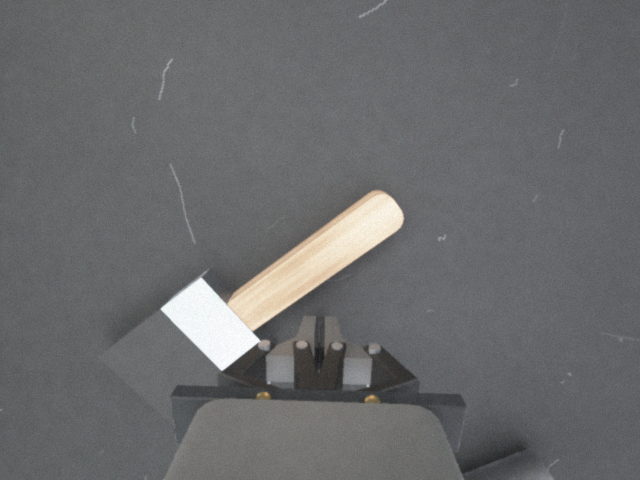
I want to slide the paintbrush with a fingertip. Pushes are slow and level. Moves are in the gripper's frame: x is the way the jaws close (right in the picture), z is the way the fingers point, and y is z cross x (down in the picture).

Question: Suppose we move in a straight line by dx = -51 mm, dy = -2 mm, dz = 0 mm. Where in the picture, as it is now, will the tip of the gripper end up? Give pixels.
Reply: (216, 321)

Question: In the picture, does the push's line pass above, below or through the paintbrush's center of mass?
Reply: Through it

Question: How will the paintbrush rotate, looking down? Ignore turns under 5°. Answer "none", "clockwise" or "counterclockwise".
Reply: none
